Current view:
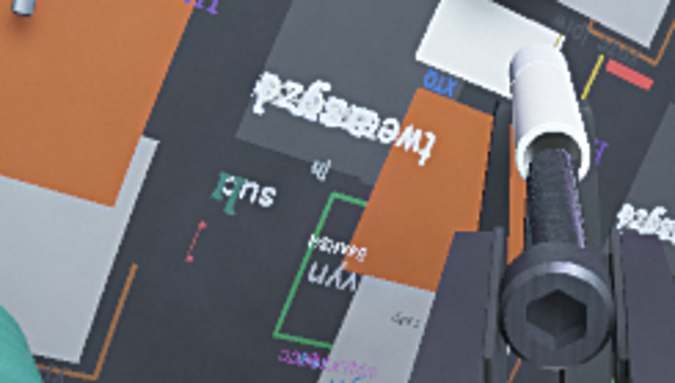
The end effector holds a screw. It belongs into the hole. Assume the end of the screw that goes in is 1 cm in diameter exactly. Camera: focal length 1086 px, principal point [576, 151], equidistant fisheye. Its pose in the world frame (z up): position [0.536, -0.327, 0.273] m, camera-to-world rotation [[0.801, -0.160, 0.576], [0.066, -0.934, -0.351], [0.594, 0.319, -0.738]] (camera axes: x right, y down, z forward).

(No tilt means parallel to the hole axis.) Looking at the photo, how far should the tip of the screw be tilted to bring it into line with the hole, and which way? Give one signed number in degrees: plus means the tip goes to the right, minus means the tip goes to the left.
-2°
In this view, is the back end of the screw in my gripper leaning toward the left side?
Yes
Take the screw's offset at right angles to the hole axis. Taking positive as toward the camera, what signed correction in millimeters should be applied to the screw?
+2.5 mm
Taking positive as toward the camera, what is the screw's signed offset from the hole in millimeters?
-2.5 mm
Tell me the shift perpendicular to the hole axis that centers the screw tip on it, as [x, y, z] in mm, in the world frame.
[-0.1, 2.5, -0.1]
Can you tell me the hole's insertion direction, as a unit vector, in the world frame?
[0.53, -0.02, -0.85]
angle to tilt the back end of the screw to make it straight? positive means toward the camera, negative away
-5°
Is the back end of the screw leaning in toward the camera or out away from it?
toward
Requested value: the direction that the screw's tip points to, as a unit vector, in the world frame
[0.58, -0.09, -0.81]
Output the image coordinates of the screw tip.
[553, 172]
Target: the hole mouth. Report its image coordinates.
[553, 158]
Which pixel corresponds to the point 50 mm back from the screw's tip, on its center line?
[555, 268]
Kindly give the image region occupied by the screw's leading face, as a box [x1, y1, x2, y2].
[527, 147, 578, 196]
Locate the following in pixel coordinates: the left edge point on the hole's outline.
[523, 163]
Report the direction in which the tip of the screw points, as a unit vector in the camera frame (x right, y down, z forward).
[-0.03, -0.26, 0.96]
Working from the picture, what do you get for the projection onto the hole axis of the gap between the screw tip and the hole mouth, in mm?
0.6 mm
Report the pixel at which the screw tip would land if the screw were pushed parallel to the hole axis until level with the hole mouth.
[552, 171]
